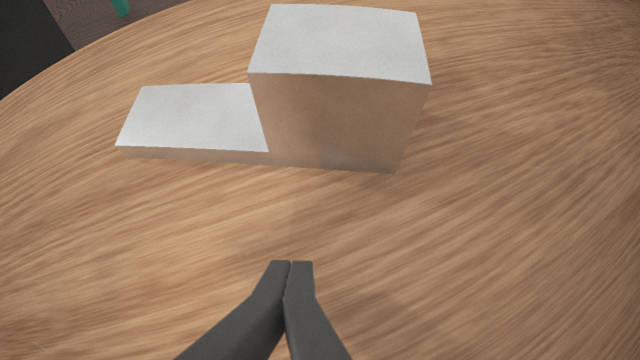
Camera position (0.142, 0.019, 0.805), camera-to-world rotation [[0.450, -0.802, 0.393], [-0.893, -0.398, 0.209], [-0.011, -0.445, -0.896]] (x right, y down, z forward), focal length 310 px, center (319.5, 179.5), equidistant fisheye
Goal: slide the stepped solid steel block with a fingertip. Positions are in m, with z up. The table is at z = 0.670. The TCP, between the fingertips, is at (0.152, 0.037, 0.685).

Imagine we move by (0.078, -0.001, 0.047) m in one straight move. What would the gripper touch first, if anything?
The stepped solid steel block

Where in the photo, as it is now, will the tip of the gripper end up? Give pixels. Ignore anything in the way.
(388, 55)

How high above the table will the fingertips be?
0.061 m
